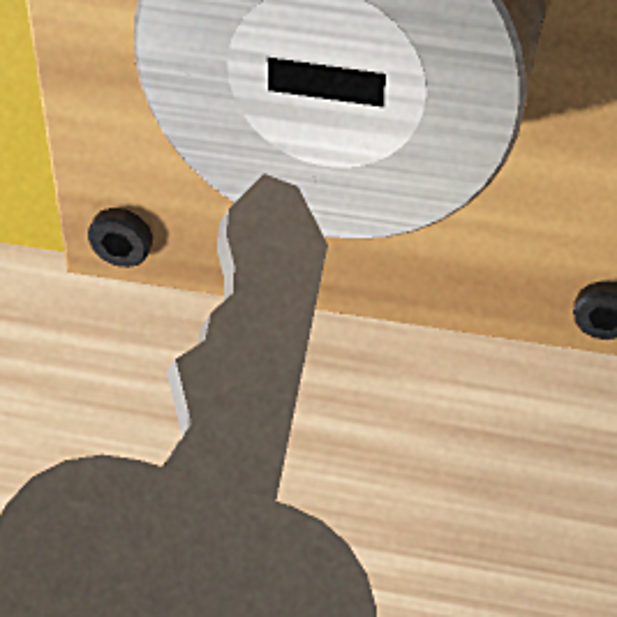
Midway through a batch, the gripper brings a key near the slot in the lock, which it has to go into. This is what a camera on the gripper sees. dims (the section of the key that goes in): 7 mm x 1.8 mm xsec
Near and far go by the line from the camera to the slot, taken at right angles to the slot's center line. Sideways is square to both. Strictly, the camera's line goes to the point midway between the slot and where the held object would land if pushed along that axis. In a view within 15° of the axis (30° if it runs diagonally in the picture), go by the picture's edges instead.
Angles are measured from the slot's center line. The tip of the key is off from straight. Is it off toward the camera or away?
toward

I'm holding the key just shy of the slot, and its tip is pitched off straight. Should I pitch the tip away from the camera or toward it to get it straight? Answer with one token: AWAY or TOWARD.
AWAY

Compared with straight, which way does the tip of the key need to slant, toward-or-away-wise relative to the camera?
Away from the camera

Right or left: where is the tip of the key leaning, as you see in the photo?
left

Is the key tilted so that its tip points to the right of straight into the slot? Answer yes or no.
no

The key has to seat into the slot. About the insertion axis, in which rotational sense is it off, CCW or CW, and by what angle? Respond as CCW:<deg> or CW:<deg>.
CW:24

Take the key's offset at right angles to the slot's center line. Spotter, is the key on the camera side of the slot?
Yes

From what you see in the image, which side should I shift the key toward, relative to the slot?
The right
